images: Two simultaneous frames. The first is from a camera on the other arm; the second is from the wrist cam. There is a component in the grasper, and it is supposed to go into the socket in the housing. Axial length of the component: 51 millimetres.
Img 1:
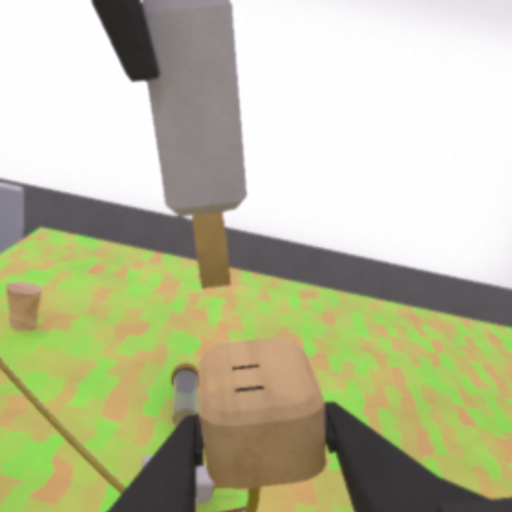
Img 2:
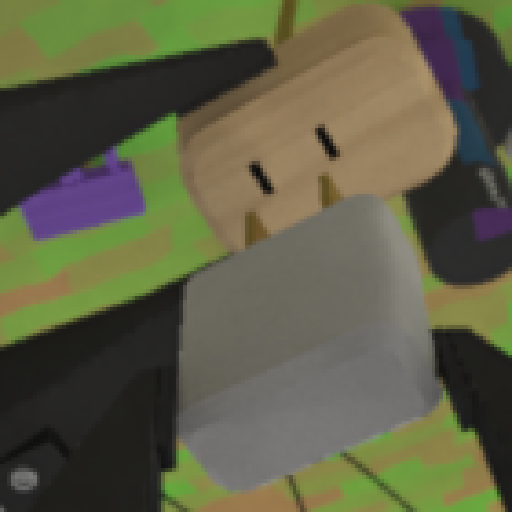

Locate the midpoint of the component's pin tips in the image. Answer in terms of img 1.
(214, 275)
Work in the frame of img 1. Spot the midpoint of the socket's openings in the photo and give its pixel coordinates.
(247, 377)
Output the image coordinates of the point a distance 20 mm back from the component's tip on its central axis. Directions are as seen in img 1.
(203, 180)
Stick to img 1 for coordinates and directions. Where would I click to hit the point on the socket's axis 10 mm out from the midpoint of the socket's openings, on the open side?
(243, 338)
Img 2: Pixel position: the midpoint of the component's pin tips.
(295, 207)
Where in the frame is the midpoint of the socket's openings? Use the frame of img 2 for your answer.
(294, 160)
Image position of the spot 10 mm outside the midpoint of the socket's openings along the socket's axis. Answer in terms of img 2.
(300, 187)
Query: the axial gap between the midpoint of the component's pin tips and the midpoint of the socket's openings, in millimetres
25.2
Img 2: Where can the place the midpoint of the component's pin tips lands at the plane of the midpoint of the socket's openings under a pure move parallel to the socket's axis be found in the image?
(279, 137)
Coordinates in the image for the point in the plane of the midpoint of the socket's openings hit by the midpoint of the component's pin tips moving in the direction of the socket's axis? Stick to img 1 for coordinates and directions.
(226, 380)
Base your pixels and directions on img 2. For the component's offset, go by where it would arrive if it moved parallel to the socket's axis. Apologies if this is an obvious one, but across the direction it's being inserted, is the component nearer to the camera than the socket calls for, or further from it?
nearer
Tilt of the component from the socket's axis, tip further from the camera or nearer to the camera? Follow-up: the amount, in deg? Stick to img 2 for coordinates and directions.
1 degree nearer
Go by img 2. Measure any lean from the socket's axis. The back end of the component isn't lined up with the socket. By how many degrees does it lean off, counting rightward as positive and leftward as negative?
-5°
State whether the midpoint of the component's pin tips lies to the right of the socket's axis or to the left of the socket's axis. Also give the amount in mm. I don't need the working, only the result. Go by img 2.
1.5 mm left
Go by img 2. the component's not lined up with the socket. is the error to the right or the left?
to the left
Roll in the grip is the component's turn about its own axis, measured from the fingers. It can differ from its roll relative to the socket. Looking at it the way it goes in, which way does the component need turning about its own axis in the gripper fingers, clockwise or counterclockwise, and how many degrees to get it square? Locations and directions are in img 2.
23° clockwise
